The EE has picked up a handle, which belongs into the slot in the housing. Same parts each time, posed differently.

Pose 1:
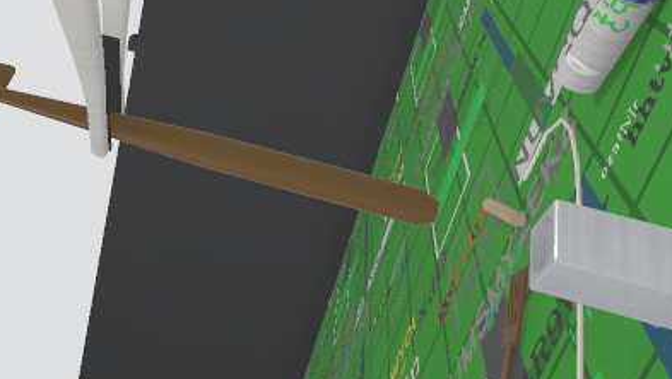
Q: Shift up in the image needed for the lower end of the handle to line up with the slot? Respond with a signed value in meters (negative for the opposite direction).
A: -0.001

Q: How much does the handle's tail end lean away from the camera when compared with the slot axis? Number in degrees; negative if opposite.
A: 0

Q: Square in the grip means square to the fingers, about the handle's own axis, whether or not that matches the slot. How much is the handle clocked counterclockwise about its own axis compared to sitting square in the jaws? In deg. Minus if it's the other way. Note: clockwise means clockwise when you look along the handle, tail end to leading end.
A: +2
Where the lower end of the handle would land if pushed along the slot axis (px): (544, 241)

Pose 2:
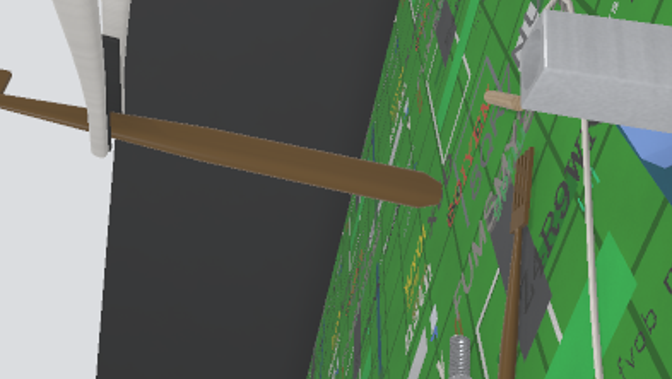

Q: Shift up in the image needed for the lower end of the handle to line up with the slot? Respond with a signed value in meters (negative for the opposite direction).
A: +0.031

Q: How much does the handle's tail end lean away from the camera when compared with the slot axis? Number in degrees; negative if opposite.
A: 0

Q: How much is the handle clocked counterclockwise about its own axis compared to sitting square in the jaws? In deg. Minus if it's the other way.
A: 0
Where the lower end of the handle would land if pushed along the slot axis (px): (485, 202)

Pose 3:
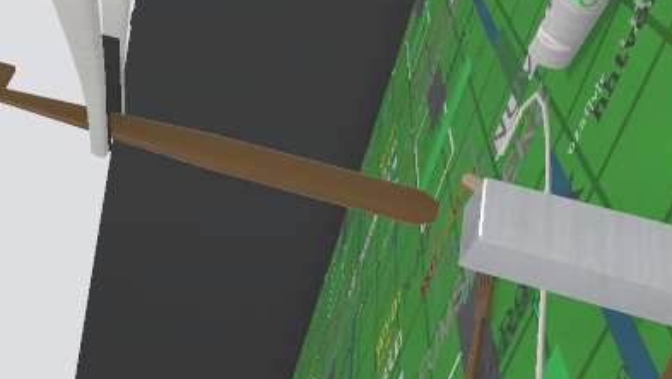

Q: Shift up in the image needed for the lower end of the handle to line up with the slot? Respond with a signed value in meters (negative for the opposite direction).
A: 0.000

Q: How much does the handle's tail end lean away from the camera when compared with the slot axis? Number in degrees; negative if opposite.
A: 0

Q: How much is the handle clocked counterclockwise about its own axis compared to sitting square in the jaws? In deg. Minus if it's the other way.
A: 0
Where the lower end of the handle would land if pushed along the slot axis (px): (471, 221)

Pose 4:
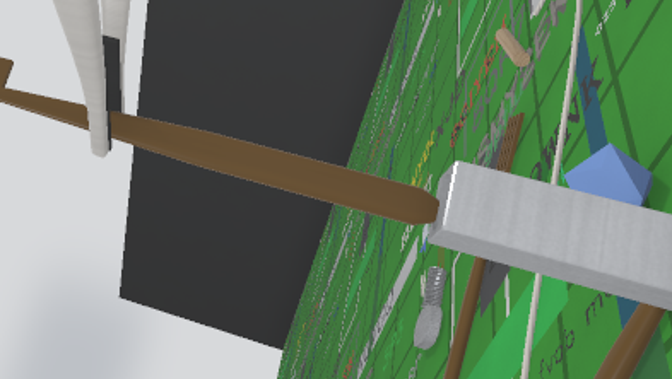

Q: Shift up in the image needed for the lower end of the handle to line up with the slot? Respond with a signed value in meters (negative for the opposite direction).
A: +0.002

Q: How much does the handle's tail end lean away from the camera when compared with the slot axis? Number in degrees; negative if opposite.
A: 0

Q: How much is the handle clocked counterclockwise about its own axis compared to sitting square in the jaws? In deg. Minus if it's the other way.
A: -19
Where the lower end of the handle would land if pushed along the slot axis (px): (438, 212)

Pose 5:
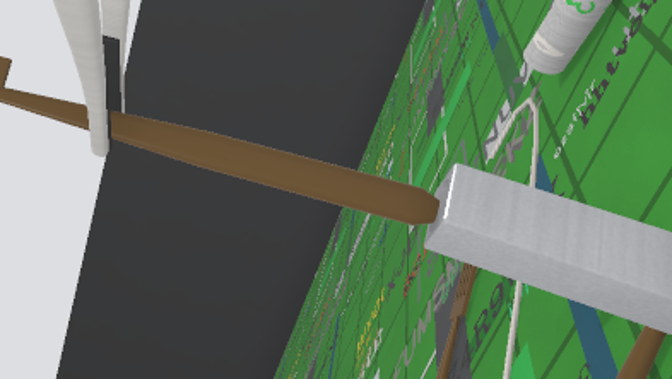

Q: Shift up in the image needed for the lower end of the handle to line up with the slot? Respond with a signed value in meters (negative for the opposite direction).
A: +0.002

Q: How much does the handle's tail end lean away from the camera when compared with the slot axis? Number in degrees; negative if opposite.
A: 0

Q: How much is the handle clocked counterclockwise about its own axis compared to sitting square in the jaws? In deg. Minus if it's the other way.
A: -30
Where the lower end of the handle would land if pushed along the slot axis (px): (437, 212)
